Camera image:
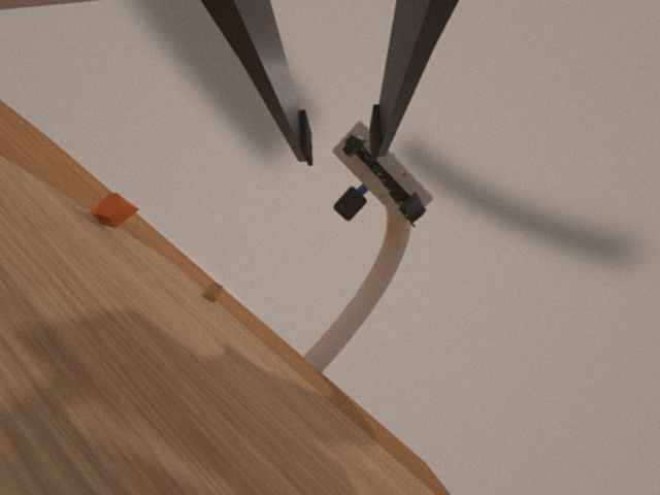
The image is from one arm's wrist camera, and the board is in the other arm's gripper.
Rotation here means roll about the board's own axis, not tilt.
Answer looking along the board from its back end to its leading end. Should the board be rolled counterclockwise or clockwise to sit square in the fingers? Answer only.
Clockwise
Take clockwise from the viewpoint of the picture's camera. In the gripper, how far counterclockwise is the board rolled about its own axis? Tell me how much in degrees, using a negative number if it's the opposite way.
-10
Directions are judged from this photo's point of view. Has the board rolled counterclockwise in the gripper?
No
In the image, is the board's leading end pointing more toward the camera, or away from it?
Toward
